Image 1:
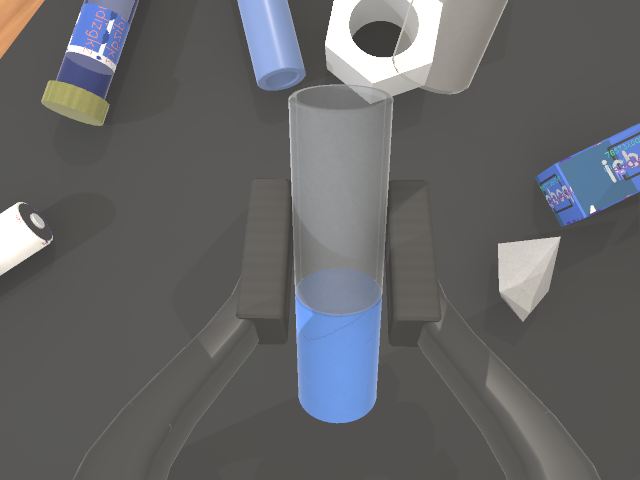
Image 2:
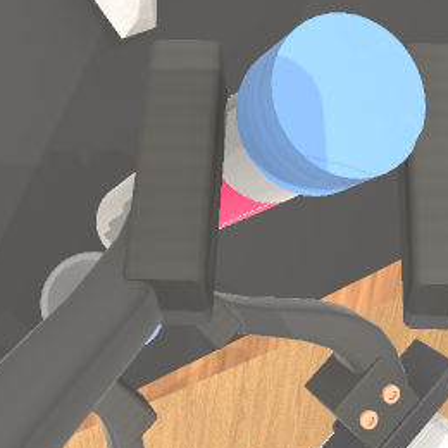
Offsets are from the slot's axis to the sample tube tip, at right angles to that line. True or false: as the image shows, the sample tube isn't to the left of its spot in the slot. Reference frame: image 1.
True
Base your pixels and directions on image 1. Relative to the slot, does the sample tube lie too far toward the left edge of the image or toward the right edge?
It lies too far toward the right edge.
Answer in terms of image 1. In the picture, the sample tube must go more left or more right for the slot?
More left
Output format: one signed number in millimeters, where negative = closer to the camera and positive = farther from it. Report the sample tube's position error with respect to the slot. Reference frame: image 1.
5
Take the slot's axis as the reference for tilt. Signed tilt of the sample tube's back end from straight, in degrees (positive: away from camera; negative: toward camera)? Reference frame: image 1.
-12°
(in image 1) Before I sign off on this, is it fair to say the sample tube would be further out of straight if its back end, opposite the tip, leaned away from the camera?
No
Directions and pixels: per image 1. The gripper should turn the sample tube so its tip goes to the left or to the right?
So the tip goes to the right.
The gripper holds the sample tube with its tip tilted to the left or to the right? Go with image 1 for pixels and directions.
The tip is tilted to the left.
